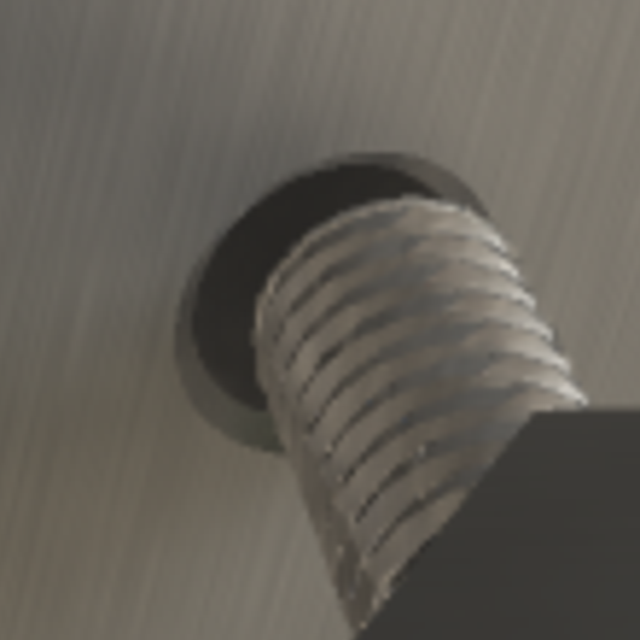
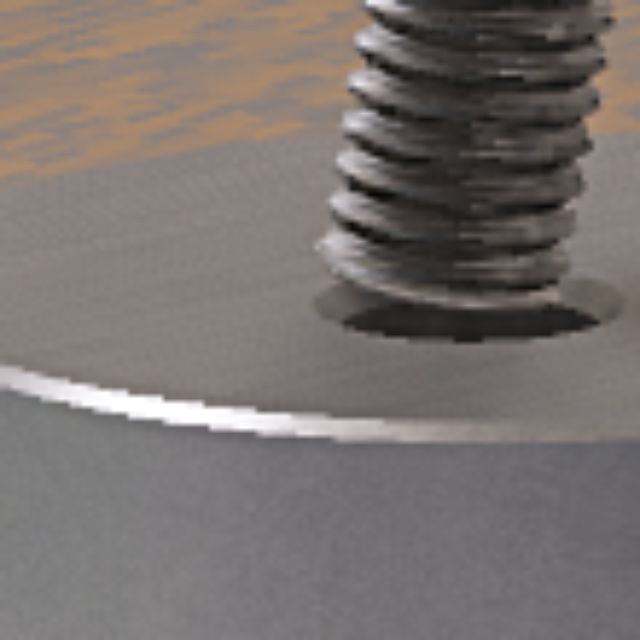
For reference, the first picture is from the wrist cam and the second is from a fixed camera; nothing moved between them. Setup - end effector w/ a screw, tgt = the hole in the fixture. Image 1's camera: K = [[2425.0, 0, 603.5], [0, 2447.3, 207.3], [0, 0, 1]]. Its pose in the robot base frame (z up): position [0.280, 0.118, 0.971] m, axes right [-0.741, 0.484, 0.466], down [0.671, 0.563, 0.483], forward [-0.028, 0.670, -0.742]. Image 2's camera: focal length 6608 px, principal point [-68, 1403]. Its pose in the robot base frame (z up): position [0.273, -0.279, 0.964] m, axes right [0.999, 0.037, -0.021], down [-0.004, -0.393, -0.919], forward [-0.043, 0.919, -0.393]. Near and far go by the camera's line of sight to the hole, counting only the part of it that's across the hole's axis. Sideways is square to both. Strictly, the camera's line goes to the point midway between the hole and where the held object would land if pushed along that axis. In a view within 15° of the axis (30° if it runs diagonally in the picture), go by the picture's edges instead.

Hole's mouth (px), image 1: [341, 307]
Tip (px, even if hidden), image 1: [386, 307]
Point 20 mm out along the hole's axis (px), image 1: [462, 469]
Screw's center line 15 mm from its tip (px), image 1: [446, 447]
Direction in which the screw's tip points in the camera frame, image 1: [-0.33, -0.57, 0.75]
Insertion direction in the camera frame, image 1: [-0.47, -0.48, 0.74]
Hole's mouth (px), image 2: [470, 303]
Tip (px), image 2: [439, 278]
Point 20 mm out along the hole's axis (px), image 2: [473, 45]
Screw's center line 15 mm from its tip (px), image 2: [473, 89]
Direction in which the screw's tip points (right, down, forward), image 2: [-0.14, 0.90, 0.41]
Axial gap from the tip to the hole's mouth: 1.6 mm
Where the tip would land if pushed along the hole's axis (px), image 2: [439, 299]
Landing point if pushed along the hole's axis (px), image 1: [377, 295]
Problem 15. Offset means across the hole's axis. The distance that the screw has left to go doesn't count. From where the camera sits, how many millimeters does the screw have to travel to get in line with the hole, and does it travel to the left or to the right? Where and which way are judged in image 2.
2.4 mm, to the right
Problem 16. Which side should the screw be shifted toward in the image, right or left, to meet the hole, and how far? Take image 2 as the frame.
Right, 2.4 mm
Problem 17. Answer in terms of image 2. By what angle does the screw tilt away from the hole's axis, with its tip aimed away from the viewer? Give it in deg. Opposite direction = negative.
+1
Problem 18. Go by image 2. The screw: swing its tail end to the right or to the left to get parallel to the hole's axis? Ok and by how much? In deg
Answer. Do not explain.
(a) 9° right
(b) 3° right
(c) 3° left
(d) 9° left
d
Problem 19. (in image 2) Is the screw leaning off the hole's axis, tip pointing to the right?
No
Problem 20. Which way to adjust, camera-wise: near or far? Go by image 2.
Near.
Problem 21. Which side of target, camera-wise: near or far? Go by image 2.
Far.
